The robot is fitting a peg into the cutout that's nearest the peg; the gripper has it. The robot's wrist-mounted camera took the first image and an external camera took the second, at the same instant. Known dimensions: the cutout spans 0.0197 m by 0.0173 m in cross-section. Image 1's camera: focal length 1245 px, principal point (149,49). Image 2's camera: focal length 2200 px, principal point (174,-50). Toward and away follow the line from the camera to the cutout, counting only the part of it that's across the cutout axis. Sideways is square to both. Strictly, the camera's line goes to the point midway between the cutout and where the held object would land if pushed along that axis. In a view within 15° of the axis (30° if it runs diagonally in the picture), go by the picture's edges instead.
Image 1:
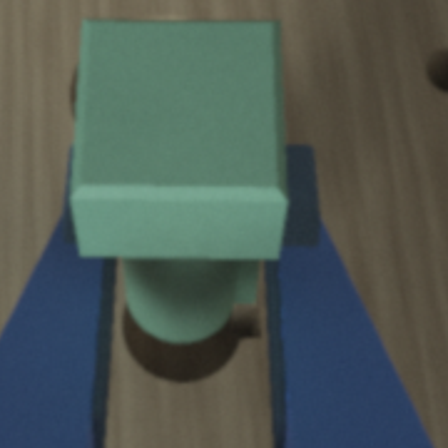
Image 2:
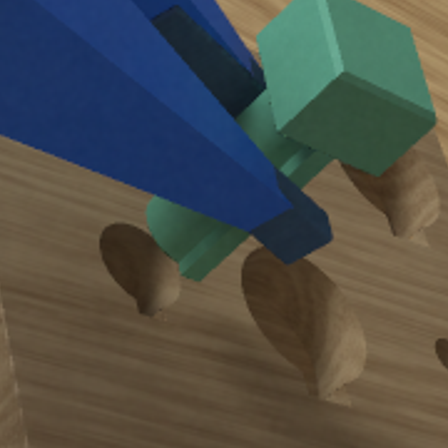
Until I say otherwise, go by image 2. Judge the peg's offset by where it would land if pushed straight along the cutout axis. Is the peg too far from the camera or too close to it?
Too far from the camera, by 0.9 mm.
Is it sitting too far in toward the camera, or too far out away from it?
Too far out away from it
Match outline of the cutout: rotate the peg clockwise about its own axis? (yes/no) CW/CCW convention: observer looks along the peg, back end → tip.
no
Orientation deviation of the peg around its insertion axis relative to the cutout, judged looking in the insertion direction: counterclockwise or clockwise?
clockwise
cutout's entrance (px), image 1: (182,323)
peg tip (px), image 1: (181,291)
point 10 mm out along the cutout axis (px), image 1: (181,297)
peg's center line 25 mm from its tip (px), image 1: (180,213)
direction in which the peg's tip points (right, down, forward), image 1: [0.02, 0.54, 0.84]
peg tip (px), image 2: (178,235)
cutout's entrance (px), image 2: (140,264)
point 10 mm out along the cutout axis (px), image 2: (175,231)
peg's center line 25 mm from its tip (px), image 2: (271,148)
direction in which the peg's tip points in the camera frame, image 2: [-0.61, 0.63, 0.48]
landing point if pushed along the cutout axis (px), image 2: (145,266)
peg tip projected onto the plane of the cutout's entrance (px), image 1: (181,315)
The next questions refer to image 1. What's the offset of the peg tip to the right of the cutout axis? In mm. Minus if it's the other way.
-0.1
